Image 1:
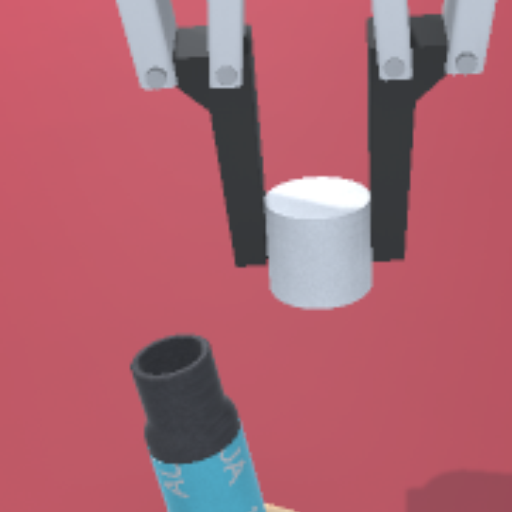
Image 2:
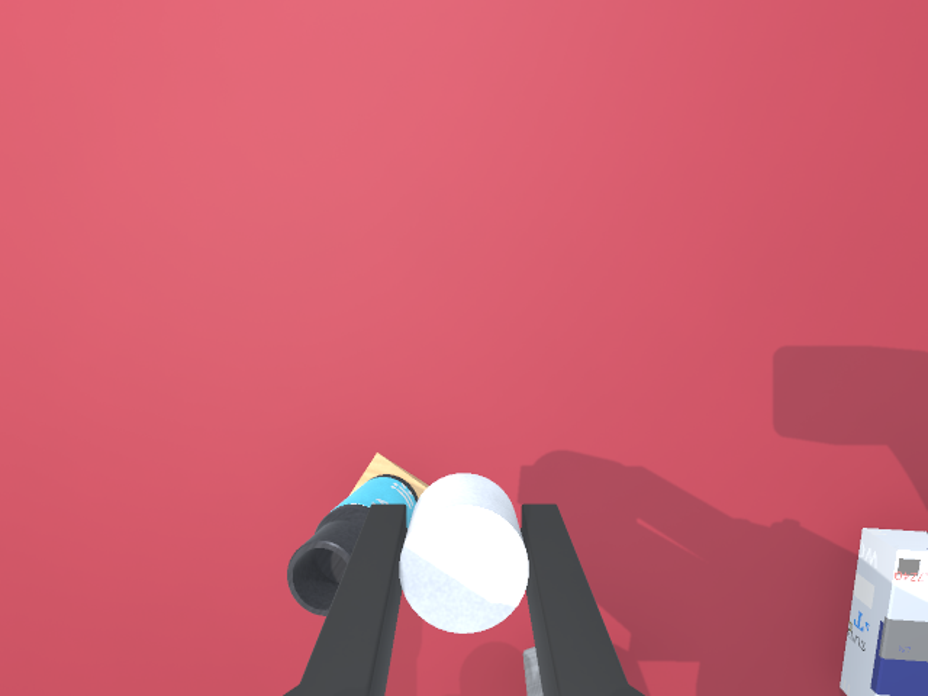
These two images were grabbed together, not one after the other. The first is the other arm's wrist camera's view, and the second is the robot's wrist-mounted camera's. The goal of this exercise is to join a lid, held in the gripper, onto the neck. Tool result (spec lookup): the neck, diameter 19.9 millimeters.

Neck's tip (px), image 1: [170, 355]
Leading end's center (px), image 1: [321, 284]
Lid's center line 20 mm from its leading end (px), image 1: [317, 211]
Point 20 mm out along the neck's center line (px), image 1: [148, 283]
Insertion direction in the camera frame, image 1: [0.22, 0.88, 0.43]
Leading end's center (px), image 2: [464, 524]
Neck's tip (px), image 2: [321, 579]
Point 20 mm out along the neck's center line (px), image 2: [282, 622]
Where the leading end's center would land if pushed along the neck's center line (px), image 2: [465, 521]
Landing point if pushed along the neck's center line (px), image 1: [322, 292]
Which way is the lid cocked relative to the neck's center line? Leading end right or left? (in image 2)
Left
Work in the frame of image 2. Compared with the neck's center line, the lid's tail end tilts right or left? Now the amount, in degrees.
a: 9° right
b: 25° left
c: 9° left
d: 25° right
a
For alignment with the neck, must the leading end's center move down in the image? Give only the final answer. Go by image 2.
Yes
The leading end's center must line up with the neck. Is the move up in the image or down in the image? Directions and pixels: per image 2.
Down
